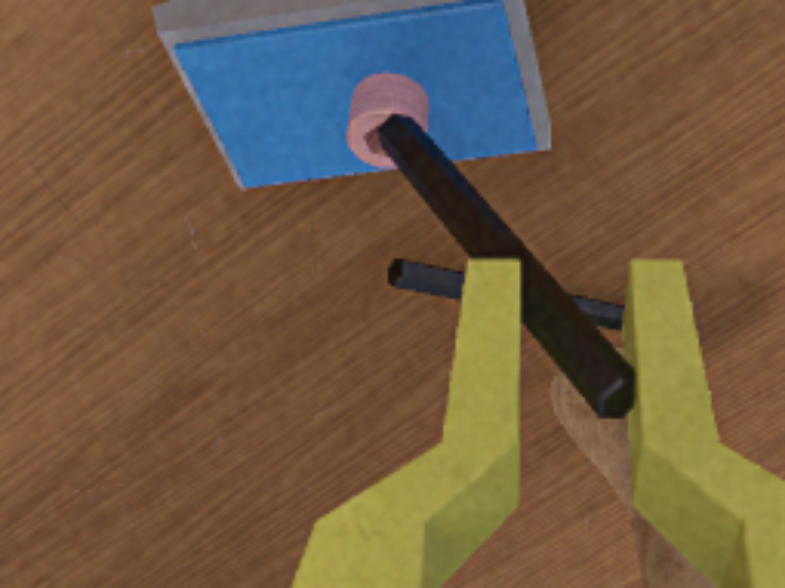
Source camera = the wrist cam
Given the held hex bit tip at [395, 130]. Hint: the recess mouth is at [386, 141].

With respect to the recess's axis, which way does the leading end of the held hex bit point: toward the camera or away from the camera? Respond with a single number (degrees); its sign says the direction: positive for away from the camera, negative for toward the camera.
16

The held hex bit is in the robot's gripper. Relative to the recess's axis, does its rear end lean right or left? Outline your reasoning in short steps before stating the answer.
Leading end at [395, 130]
50 mm back along its center line: [552, 317]
If it were straight, that would be at [365, 401]
The difference has a component of 172.8 px right
At about 8.0 px/mm, that's 172.8 / 8.0 = 21.6 mm
Its rear end leans asin(21.6 / 50) = 26° that way, so its leading end points left
Answer: right

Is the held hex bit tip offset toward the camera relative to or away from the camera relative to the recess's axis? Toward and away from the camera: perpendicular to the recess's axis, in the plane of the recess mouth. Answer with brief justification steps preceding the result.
Leading end at [395, 130], recess at [386, 141]
Gap along the axis ≈ 3.2 mm
Pushed straight in, it lands at [396, 116]
Its miss has a component of 26.1 px toward the camera
Scale that way ≈ 4.75 px/mm
Offset = 26.1 / 4.75 = 5.5 mm
Answer: toward

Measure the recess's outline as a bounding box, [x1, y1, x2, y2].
[364, 124, 408, 157]

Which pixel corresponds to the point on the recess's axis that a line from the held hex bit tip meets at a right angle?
[384, 155]

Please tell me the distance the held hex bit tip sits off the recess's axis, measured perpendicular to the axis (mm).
5.6 mm

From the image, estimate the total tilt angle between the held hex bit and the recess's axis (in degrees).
30°
